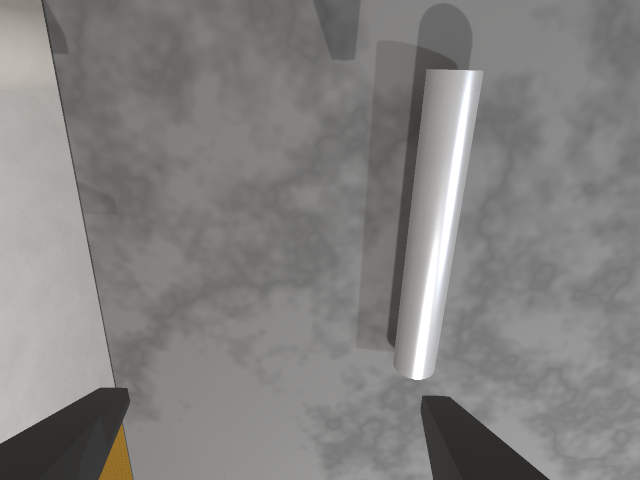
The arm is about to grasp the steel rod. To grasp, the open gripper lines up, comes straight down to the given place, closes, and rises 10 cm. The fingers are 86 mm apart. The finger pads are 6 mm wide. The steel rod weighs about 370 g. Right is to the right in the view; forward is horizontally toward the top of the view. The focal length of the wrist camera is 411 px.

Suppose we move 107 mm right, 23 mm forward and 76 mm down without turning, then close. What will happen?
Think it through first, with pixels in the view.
Open fingertips: (438, 229) and (635, 234)
Their height above the table: 13 mm
Way in: a finger hits the steel rod at (437, 242).
Answer: A finger hits the steel rod on the way in.
